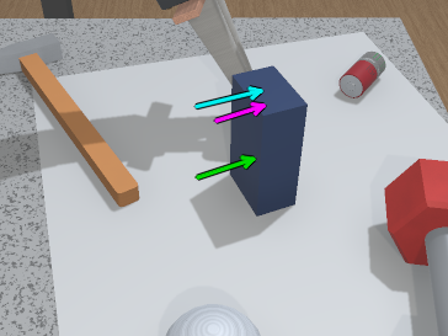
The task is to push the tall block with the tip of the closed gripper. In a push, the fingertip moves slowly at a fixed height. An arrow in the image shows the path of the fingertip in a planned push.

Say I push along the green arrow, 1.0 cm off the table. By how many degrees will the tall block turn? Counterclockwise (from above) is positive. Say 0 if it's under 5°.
-41
